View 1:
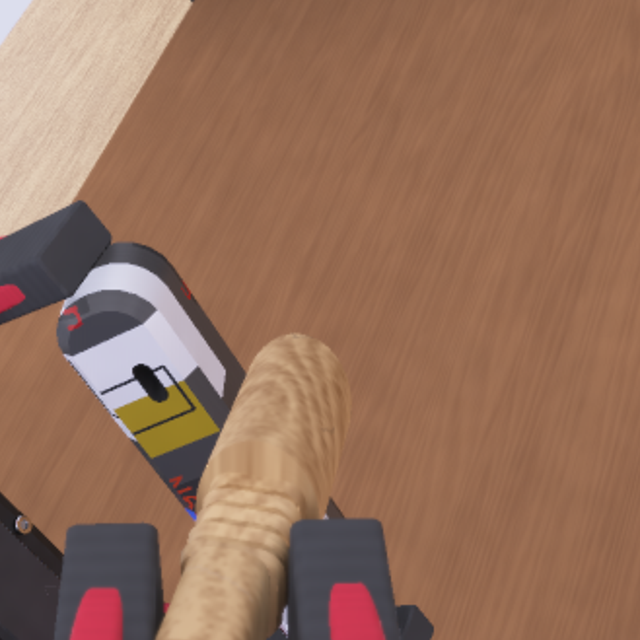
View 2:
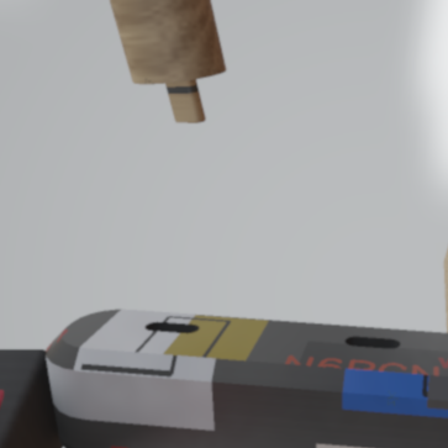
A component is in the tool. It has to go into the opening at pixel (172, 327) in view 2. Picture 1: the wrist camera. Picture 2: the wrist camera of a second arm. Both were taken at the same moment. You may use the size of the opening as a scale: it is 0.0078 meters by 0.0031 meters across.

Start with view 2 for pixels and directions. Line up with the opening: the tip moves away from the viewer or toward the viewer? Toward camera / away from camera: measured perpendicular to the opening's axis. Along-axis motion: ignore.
Toward
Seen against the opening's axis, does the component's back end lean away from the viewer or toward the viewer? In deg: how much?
Toward, 1 degree
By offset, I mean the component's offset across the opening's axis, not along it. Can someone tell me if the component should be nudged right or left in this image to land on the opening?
It should be nudged left.
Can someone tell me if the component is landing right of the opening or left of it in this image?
It's landing right of it.
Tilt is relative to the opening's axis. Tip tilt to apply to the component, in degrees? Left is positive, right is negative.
+11°
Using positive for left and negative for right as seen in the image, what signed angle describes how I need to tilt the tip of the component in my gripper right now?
11°
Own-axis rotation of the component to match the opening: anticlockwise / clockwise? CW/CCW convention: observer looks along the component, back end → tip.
Anticlockwise
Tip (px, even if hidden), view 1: (308, 372)
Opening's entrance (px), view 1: (150, 383)
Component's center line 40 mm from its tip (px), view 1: (231, 589)
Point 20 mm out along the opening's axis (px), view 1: (131, 470)
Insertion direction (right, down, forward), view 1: [0.10, -0.64, 0.76]
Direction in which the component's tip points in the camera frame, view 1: [0.26, -0.55, 0.80]
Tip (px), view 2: (190, 121)
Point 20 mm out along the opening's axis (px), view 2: (160, 189)
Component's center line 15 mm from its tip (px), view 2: (167, 28)
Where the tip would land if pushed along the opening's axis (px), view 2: (199, 254)
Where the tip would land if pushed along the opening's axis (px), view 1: (312, 268)
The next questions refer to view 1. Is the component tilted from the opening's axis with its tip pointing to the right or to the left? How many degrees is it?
Right, 10 degrees
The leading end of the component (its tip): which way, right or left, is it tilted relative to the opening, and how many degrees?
Right, 10°
